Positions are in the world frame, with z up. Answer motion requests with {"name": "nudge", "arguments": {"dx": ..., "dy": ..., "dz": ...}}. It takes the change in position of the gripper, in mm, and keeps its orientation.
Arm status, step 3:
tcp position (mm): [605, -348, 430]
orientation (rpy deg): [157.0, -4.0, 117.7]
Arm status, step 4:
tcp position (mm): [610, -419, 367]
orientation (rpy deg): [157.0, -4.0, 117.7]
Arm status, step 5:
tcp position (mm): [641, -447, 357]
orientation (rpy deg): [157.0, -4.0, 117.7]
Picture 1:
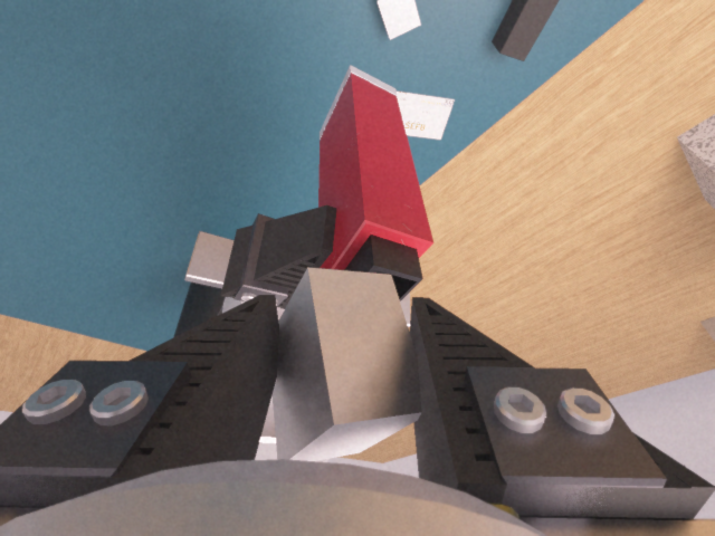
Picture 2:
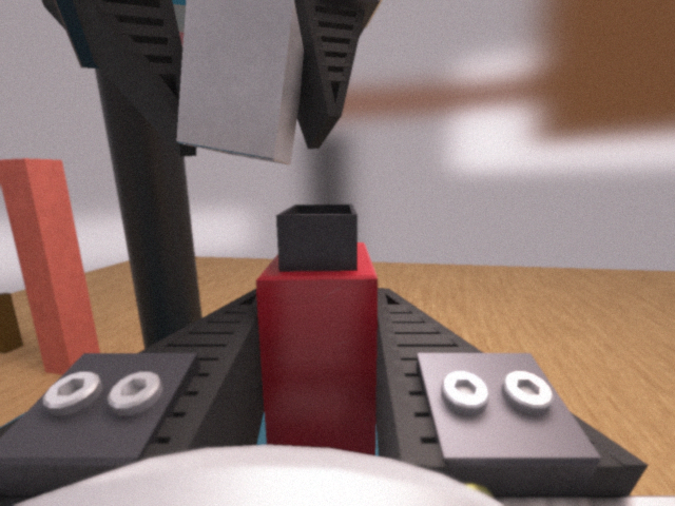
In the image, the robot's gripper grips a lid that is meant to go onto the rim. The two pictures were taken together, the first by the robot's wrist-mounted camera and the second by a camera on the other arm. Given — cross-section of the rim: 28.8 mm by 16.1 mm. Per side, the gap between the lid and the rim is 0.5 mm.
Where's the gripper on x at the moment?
641

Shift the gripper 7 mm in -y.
{"name": "nudge", "arguments": {"dx": 0, "dy": -7, "dz": 0}}
